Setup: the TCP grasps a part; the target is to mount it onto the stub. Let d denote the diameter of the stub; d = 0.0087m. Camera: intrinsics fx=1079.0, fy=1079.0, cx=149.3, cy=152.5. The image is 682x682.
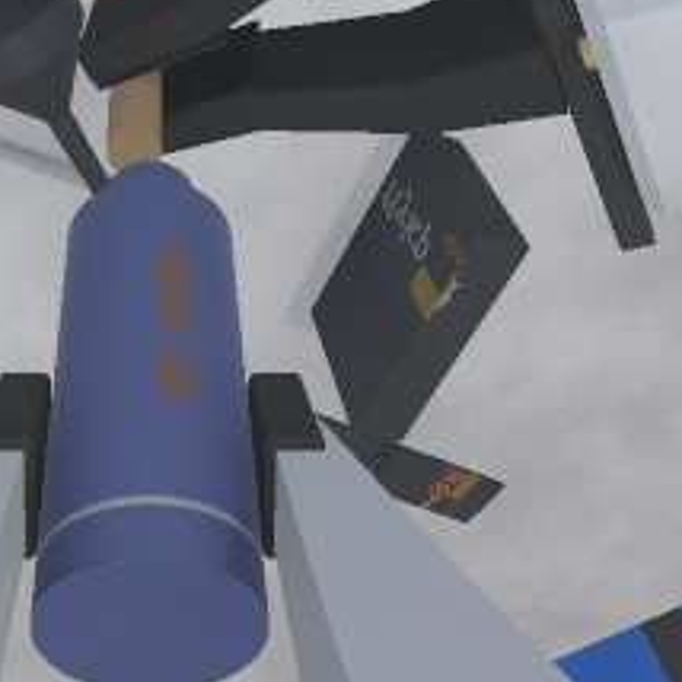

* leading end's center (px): [149, 195]
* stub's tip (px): [133, 152]
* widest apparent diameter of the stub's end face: 56 px
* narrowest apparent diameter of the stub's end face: 45 px
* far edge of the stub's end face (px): [133, 175]
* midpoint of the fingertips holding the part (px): [149, 424]
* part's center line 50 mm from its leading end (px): [149, 467]
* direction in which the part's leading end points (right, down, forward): [0.00, -0.57, 0.82]
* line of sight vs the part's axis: 37°

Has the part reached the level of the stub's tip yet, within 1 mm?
no
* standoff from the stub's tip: 8.9 mm
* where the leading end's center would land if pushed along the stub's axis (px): [149, 160]
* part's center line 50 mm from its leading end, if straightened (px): [149, 467]

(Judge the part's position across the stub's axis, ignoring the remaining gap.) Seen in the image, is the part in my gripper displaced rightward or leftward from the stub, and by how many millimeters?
Rightward, 2.5 mm

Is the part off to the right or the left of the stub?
It's off to the right.

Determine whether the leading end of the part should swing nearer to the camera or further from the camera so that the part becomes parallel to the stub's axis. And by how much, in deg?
0°

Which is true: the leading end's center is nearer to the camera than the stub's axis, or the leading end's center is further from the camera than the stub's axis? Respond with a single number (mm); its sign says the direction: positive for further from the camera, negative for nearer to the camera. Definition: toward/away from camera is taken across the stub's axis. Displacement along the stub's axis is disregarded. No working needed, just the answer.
+1.4
